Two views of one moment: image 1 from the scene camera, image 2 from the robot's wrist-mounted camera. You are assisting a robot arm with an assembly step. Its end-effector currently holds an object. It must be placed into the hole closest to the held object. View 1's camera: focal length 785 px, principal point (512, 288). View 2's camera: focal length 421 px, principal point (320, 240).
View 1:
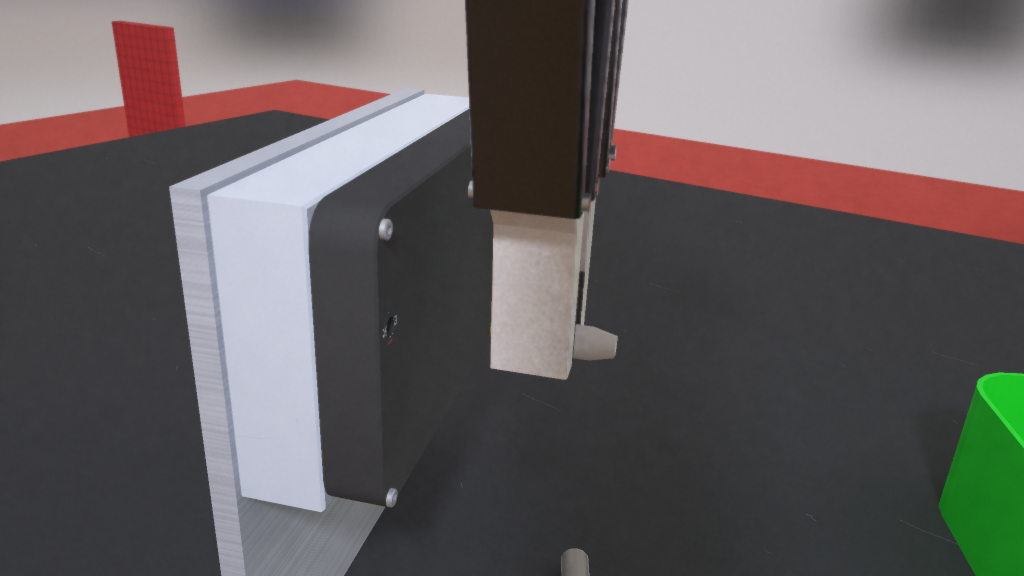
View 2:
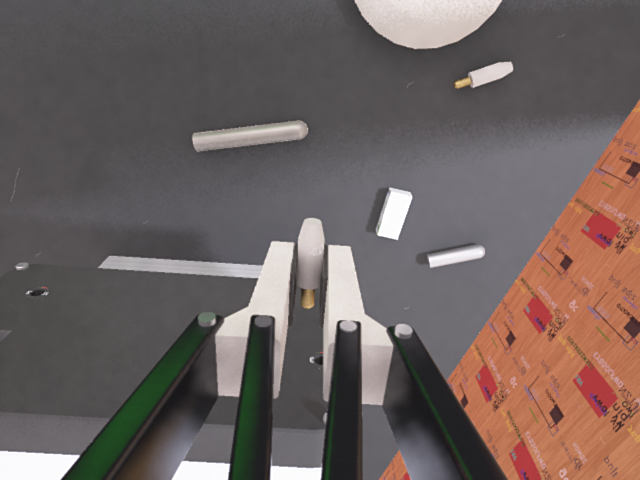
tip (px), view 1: (489, 328)
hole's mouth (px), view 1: (390, 327)
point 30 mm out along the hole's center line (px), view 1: (489, 341)
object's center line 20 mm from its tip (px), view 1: (556, 338)
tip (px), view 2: (307, 305)
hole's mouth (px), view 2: (321, 360)
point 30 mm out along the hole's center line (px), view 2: (326, 302)
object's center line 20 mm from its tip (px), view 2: (309, 262)
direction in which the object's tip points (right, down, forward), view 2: [-0.07, 0.89, 0.44]
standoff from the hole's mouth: 28 mm
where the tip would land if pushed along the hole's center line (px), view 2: (303, 359)
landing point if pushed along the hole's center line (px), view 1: (399, 315)
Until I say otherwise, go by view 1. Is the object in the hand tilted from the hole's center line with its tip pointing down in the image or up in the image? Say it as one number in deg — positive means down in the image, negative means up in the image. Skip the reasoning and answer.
0
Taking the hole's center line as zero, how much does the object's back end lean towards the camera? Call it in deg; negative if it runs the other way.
0
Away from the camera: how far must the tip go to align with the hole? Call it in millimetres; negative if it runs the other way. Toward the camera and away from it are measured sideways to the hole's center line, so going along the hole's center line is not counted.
-7
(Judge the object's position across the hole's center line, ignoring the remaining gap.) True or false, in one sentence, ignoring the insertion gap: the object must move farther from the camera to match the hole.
False, it must not move farther from the camera.
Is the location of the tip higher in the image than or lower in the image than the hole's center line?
higher
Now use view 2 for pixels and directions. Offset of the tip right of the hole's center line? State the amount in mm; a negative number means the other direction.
-8
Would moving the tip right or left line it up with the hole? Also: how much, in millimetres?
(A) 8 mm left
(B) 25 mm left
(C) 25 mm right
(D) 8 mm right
D
